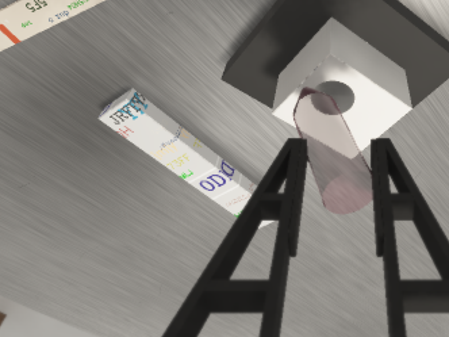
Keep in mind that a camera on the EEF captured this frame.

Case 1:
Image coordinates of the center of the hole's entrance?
(332, 98)

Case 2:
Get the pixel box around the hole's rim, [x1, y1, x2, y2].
[310, 80, 354, 115]

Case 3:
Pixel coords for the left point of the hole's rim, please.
(310, 97)

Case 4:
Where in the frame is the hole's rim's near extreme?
(334, 80)

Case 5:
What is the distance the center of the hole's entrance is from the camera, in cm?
19.5 cm

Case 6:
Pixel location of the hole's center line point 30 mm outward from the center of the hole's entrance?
(331, 147)

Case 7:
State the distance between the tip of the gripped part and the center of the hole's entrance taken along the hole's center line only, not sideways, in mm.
3

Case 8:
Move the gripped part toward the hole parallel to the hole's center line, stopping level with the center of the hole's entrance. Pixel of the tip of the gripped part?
(306, 86)

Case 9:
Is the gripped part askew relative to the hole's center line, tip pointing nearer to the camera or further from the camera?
Further

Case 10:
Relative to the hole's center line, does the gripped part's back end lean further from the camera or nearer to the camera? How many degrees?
7° nearer

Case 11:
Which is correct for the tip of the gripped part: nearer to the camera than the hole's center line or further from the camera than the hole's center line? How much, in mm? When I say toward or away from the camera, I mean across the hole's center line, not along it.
5 mm nearer

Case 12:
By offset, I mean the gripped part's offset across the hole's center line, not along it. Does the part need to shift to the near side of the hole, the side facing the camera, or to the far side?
far

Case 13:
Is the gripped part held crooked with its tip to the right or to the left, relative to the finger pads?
Left
